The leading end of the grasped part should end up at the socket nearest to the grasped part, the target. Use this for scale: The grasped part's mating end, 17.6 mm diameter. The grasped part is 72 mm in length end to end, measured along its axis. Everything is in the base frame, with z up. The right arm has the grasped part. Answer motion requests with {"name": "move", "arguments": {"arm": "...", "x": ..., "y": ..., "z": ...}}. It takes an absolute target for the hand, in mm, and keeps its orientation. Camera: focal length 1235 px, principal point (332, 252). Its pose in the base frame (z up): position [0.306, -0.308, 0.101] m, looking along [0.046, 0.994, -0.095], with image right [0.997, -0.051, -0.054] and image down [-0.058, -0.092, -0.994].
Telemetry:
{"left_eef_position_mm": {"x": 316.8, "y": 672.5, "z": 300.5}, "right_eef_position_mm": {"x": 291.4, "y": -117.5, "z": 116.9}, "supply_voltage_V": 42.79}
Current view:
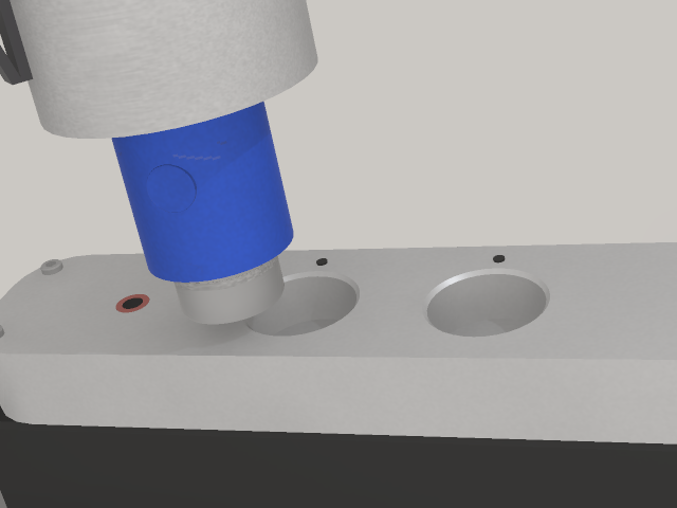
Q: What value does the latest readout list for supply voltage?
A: 42.79 V
